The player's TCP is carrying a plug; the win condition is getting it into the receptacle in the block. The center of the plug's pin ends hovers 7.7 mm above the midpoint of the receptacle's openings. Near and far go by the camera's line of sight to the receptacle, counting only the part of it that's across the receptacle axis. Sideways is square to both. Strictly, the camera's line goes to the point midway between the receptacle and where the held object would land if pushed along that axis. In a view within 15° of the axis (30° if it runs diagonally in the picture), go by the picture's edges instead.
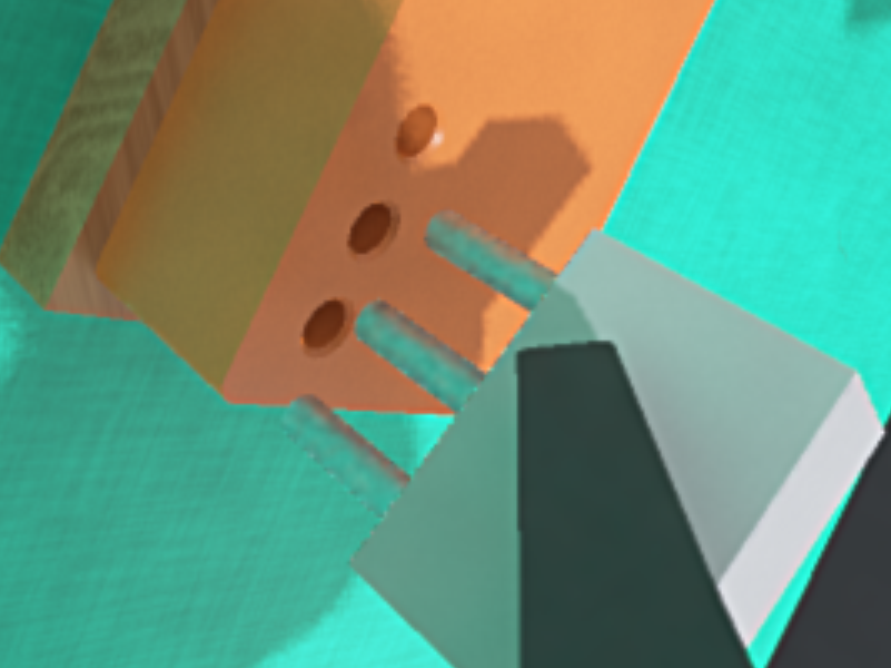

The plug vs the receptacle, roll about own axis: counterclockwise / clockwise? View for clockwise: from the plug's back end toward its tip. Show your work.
Across its tip, its midline runs from (286, 431) to (452, 213)
Matched to the receptacle, that would run from (315, 441) to (428, 197)
So it's rolled about 21° clockwise
Final answer: Clockwise

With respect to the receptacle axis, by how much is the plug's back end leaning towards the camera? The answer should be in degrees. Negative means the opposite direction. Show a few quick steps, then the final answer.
If it were straight, the plug would be seen about 54° from end-on
It's seen about 53° from end-on
Its back end leans 54 - 53 = 1° towards the camera, so its tip points away from the camera
Final answer: 1

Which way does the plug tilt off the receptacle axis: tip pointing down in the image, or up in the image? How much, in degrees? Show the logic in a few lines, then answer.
Tip at (371, 320)
30 mm back along its center line: (594, 483)
If it were straight, that would be at (595, 489)
The difference has a component of 4.0 px up in the image
At about 11.63 px/mm, that's 4.0 / 11.63 = 0.3 mm
Its back end leans asin(0.3 / 30) = 1° that way, so its tip points down in the image
Final answer: Down, 1°

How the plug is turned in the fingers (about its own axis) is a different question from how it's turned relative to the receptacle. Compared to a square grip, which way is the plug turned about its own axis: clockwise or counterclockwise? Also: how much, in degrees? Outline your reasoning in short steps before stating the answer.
Across its tip, its midline runs from (286, 431) to (452, 213)
Square in the fingers, that would run from (266, 404) to (467, 244)
So it's rolled about 22° counterclockwise
Final answer: Counterclockwise, 22°

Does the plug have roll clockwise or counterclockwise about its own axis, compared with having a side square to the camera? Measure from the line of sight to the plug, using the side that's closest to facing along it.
Clockwise

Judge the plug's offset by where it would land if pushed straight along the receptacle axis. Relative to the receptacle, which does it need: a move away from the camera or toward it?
away

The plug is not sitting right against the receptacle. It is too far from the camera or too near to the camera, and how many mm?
Too near to the camera, by 1.6 mm.

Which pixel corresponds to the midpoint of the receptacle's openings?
(374, 231)

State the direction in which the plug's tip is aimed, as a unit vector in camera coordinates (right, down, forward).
[-0.64, -0.33, 0.69]

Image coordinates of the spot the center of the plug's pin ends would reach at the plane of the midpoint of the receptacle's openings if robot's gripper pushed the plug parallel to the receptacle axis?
(325, 285)
